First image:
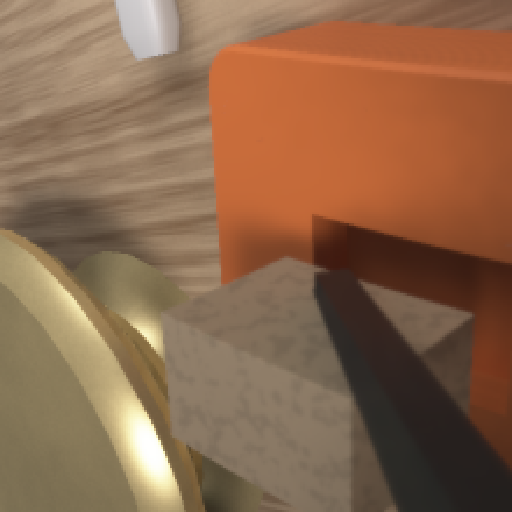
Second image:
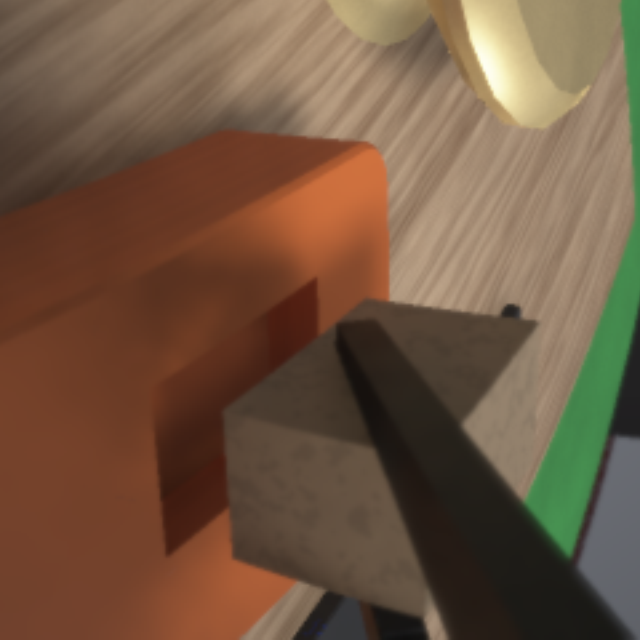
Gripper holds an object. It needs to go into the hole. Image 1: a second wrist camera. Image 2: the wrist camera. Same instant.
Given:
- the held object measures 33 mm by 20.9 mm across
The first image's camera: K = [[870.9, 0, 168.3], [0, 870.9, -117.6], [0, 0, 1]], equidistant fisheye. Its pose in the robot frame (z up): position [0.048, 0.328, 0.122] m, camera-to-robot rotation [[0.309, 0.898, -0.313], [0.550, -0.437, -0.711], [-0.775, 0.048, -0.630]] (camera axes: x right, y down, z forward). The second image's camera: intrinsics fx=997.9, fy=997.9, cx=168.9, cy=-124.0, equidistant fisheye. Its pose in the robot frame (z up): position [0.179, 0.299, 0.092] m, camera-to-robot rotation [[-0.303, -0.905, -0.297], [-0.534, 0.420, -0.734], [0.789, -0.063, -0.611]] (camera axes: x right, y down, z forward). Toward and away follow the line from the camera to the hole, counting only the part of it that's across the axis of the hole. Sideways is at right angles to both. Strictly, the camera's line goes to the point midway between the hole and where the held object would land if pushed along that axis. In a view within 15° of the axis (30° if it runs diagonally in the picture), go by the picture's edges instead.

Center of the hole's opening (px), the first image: (405, 312)
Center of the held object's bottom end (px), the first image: (373, 348)
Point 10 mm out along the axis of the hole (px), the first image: (362, 339)
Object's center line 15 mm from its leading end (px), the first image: (300, 393)
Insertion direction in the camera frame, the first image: [0.78, -0.05, 0.63]
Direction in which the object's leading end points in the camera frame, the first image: [0.78, -0.05, 0.63]
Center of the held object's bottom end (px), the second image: (304, 422)
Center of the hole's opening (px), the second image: (247, 411)
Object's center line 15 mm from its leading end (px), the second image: (417, 447)
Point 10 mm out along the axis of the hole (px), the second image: (316, 428)
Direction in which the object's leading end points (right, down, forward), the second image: [-0.79, 0.06, 0.61]
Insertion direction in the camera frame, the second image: [-0.79, 0.06, 0.61]
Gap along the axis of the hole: 9.1 mm
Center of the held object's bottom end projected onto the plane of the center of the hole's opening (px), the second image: (241, 406)
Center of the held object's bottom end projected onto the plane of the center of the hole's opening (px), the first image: (411, 322)
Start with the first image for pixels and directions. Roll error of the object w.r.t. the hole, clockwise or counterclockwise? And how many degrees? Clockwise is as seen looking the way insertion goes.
0°
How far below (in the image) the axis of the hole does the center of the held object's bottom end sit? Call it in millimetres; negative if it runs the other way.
+1.9
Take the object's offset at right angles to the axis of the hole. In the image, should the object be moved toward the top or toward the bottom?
Top
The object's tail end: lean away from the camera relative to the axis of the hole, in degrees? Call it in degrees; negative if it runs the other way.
0
